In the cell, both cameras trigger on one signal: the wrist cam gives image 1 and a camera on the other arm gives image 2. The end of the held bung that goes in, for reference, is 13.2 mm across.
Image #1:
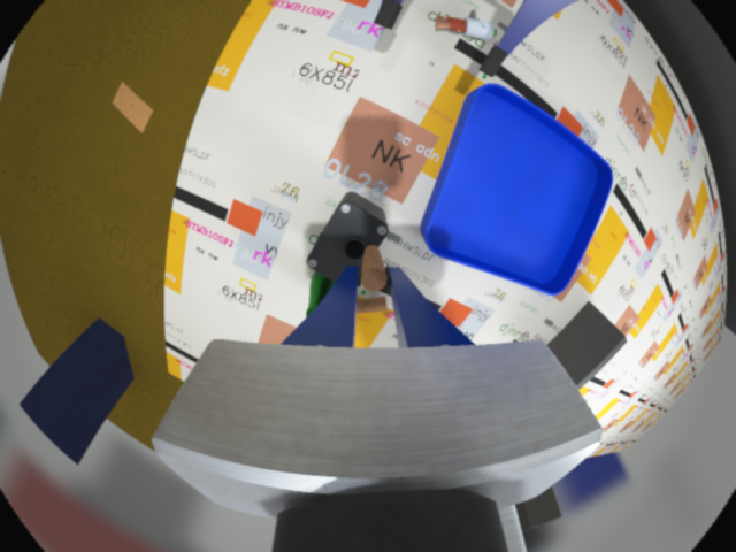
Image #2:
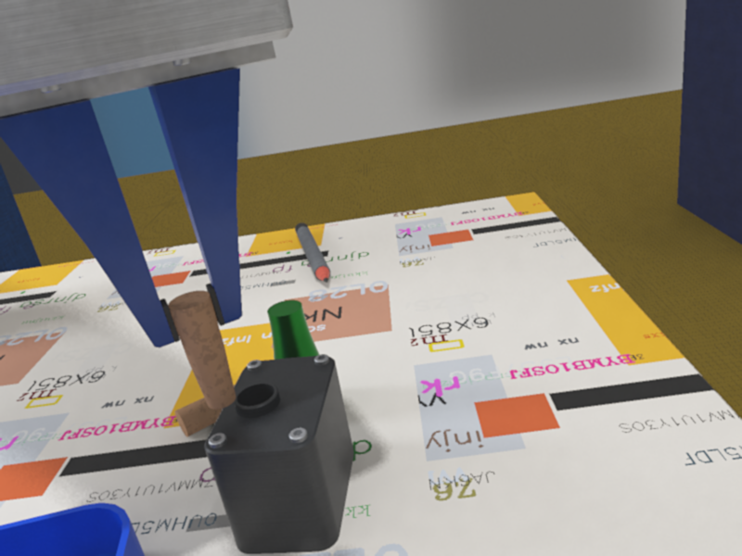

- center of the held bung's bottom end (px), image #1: (372, 252)
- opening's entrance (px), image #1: (354, 249)
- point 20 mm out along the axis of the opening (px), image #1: (352, 261)
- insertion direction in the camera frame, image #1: [0.01, -0.45, 0.90]
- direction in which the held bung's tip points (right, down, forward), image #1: [-0.01, -0.44, 0.90]
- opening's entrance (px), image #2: (255, 394)
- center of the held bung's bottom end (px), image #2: (221, 400)
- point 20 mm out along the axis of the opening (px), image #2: (242, 348)
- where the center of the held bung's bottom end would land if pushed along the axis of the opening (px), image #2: (223, 406)
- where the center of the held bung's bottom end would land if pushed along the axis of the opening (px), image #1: (372, 250)
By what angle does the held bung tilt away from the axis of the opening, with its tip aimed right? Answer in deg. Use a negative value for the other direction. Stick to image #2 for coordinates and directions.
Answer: 1
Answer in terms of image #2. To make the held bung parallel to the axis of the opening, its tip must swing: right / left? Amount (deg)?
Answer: left, 1 degree
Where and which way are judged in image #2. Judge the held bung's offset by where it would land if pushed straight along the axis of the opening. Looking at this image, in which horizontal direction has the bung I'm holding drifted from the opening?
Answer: To the left.
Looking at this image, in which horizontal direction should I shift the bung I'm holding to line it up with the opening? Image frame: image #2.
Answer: To the right.
